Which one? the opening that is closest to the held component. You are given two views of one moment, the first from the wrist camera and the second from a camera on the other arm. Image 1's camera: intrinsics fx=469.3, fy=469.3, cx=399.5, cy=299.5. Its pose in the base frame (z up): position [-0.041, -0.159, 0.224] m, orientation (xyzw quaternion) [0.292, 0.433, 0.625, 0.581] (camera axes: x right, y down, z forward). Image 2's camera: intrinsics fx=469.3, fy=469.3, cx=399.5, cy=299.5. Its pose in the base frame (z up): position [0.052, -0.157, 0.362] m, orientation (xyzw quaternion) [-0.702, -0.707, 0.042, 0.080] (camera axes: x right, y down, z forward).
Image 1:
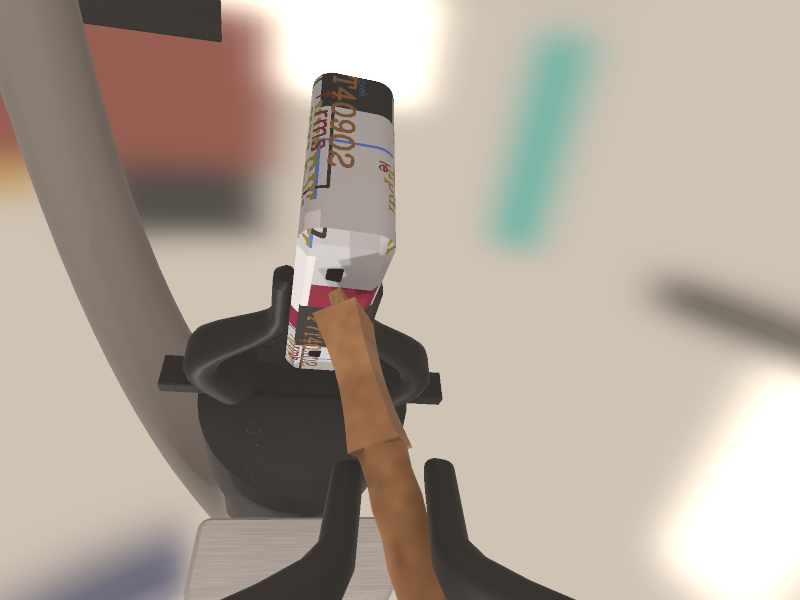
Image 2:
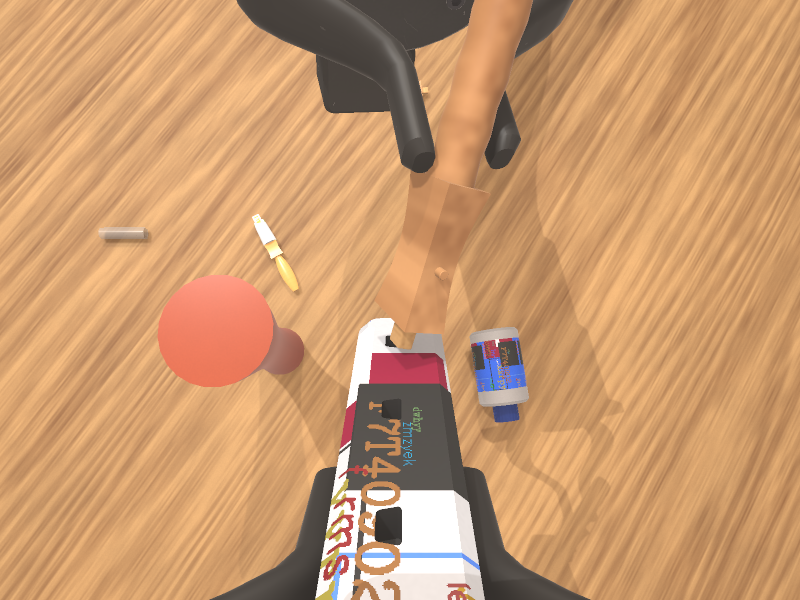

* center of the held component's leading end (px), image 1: [337, 294]
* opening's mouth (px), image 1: [334, 275]
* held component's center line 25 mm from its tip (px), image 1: [370, 409]
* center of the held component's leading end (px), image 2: [399, 343]
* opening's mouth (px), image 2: [393, 340]
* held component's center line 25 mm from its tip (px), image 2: [436, 221]
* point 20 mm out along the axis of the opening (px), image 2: [392, 249]
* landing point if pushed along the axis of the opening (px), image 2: [399, 352]
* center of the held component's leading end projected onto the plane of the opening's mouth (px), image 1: [338, 286]
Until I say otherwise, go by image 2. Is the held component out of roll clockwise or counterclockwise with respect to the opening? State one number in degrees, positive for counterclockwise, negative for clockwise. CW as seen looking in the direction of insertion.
26
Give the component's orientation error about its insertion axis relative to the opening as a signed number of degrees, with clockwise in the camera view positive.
-26°
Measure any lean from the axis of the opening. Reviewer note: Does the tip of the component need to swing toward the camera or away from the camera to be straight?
The tip needs to swing 6° away from the camera.
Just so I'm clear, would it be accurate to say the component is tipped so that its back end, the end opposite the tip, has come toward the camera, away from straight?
No
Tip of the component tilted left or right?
Left
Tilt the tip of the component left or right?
Right
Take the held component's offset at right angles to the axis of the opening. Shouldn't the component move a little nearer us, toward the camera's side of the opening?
No
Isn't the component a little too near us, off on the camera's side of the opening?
Yes
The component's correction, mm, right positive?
-1.3 mm
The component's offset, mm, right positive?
1.3 mm
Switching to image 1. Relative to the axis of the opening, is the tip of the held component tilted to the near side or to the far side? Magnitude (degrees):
4° to the far side
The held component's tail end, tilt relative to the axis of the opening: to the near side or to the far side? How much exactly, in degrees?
4° to the near side
